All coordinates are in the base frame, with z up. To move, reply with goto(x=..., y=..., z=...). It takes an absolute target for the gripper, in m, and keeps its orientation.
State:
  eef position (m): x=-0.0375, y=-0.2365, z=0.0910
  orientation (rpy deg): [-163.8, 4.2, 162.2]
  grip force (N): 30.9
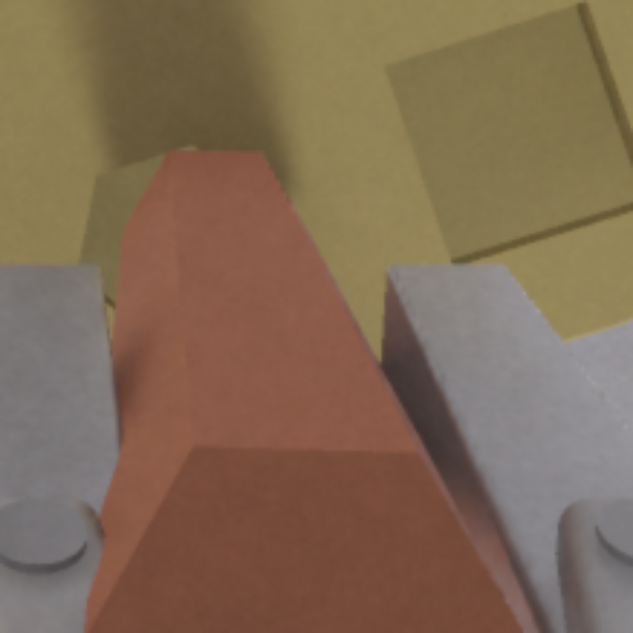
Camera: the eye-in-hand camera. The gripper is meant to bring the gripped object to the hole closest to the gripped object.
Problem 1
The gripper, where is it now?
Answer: x=-0.0375, y=-0.2365, z=0.0910
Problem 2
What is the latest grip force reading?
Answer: 30.9 N
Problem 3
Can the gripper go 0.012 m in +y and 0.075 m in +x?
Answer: goto(x=0.0375, y=-0.2245, z=0.0910)
